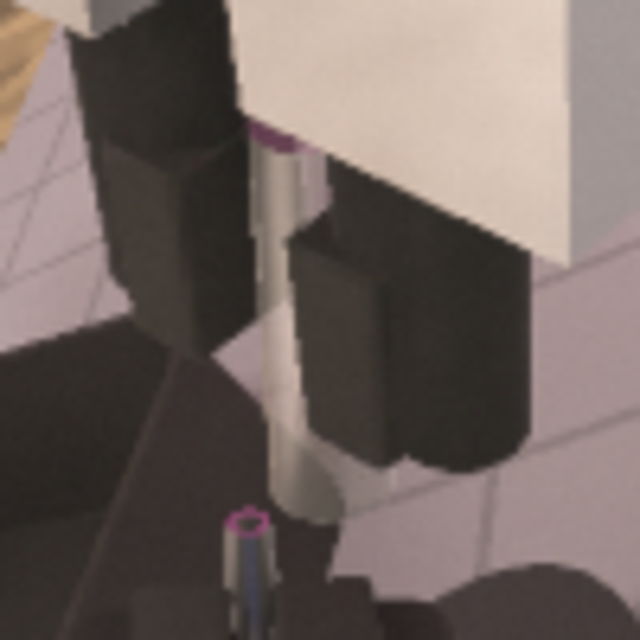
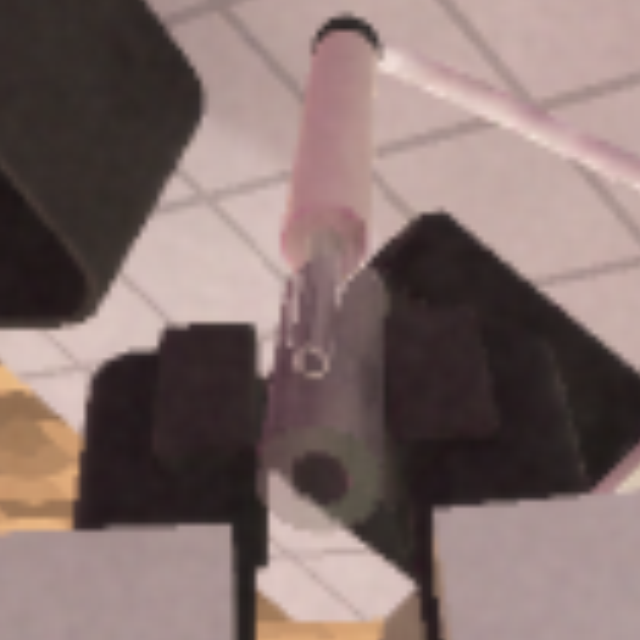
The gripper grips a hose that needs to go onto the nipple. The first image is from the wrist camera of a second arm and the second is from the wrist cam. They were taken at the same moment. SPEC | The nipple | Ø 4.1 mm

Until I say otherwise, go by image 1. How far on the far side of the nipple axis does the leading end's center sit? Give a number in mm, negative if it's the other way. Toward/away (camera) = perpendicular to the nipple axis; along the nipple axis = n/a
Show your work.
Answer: Image 1: leading end at (332, 488), nipple at (248, 522)
Image 2: leading end at (335, 299), nipple at (311, 363)
Let g be the gap along the axis, d the offset away from image 1's camera, and s the offset to the right in image 1
s ≈ 6.4 mm
In image 1 it looks 2.2 mm out along the axis: 0.79 g + 0.61 d - 0.02 s = 2.2
In image 2 it looks -5.8 mm out along the axis: 0.44 g - 0.52 d - 0.73 s = -5.8
Solving: g = 0.8 mm, d = 2.8 mm
Answer: 2.8
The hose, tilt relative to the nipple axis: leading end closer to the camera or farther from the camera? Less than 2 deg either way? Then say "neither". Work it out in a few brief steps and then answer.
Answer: If it were straight, the hose would be seen about 53° from end-on
It's seen about 52° from end-on
Its rear end leans 53 - 52 = 1° closer to the camera, so its leading end points farther from the camera
Answer: neither
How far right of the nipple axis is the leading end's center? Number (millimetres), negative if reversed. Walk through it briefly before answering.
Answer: Leading end at (332, 488), nipple at (248, 522)
Gap along the axis ≈ 0.7 mm
Pushed straight on, it lands at (332, 496)
Its miss has a component of 85.0 px right
Scale that way ≈ 13.38 px/mm
Offset = 85.0 / 13.38 = 6.4 mm
Answer: 6.4
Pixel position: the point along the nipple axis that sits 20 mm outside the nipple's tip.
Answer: (236, 291)
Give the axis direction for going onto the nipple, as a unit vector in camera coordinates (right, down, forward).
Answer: [0.04, 0.90, 0.44]
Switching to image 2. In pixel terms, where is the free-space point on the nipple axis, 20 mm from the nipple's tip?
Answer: (299, 472)
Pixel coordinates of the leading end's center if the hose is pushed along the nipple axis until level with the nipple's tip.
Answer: (335, 296)
